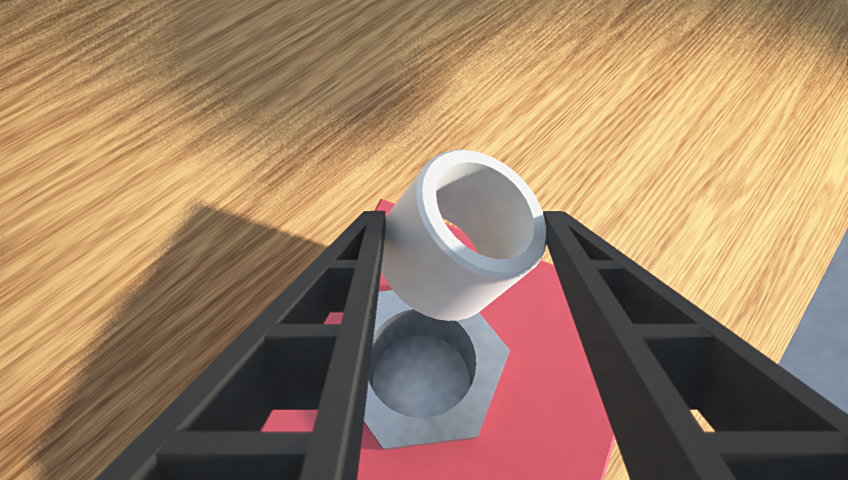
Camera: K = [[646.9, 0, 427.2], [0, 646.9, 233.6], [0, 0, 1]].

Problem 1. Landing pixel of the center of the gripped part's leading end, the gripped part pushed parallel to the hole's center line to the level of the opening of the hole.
(434, 315)
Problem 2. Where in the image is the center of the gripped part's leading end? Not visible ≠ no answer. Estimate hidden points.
(438, 258)
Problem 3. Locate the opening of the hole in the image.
(421, 361)
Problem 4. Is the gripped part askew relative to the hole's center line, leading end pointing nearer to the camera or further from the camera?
Nearer
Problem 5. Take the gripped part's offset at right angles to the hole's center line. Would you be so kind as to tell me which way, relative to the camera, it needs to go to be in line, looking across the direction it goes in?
Toward the camera
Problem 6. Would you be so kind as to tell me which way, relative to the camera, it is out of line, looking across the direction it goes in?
Away from the camera
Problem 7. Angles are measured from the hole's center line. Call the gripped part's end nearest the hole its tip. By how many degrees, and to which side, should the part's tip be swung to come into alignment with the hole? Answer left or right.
25 degrees, right
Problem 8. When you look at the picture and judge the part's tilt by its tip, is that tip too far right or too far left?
The tip is too far left.
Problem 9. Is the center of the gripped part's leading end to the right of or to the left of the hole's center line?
Right
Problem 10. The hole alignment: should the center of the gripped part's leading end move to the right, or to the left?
Left
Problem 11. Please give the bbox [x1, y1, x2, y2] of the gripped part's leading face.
[376, 201, 495, 320]
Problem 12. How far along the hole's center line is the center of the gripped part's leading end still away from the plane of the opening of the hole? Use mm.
Hard to tell from nearly end-on: roughly 25 to 43 mm. A side view would settle it.
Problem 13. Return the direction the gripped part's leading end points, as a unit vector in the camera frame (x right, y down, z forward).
[-0.43, 0.48, 0.76]
